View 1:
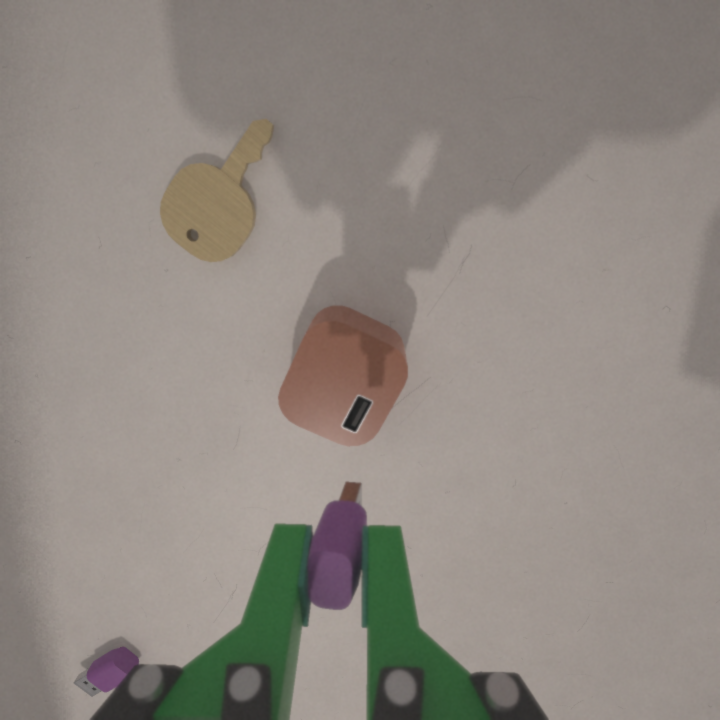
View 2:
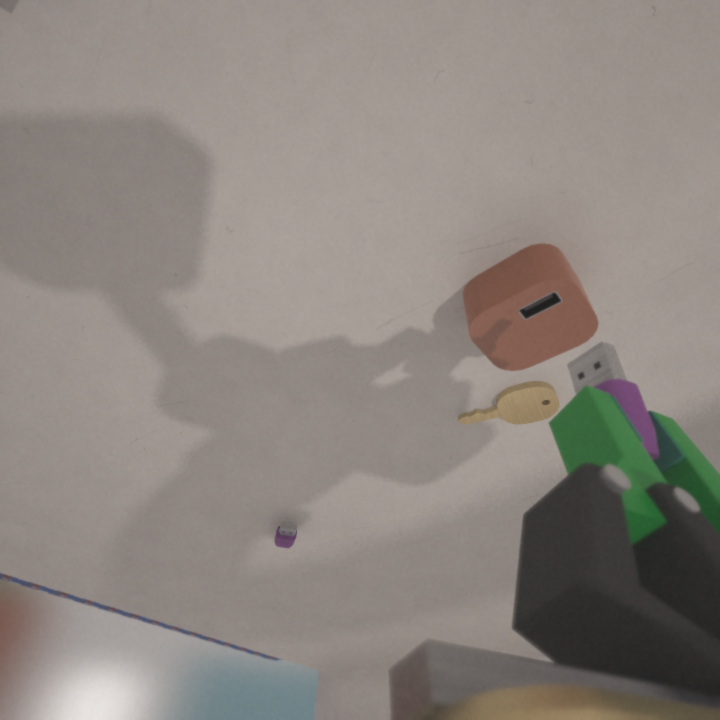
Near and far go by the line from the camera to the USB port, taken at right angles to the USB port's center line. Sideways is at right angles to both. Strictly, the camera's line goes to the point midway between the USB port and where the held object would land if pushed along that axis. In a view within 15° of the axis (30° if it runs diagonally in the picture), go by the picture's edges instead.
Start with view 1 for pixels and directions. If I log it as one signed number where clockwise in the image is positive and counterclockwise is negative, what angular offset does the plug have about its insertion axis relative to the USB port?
-25.6°
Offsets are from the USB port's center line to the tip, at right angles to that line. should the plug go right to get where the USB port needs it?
no
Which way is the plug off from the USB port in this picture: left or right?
right
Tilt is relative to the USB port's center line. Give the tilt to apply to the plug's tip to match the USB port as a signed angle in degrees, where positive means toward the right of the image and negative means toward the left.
-6.8°
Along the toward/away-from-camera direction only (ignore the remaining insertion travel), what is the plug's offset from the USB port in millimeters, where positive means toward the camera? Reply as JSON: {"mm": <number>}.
{"mm": -9.8}
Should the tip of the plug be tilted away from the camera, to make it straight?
No
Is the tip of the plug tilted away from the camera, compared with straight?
Yes
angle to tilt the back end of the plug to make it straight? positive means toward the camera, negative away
-7.4°
